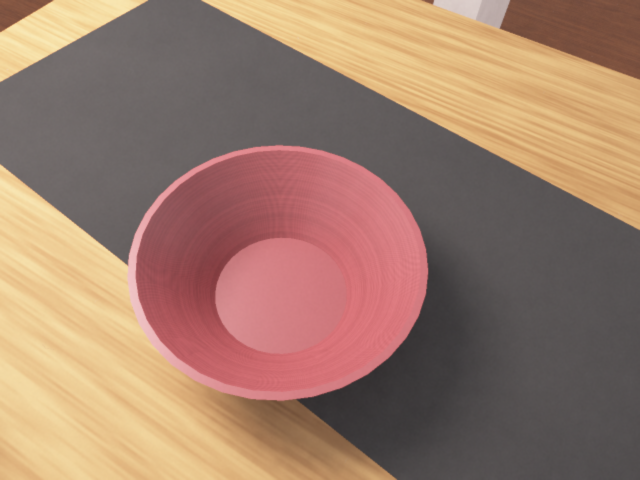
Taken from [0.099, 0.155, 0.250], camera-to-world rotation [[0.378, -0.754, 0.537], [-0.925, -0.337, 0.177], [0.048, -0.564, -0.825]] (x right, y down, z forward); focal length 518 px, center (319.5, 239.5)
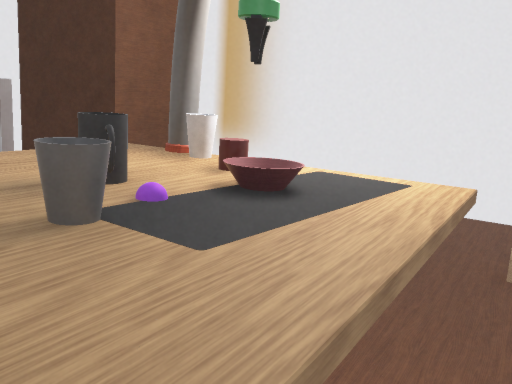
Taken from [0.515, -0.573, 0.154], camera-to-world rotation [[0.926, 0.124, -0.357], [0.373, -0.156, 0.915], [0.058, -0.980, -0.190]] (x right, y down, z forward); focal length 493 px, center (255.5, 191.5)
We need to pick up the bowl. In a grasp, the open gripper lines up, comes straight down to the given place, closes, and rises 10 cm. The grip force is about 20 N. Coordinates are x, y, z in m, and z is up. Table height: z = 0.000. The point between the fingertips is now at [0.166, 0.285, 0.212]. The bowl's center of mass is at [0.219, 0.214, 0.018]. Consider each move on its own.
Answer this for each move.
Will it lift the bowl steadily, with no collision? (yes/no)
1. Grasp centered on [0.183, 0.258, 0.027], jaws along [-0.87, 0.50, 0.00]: no
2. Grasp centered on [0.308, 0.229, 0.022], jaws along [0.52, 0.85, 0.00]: no
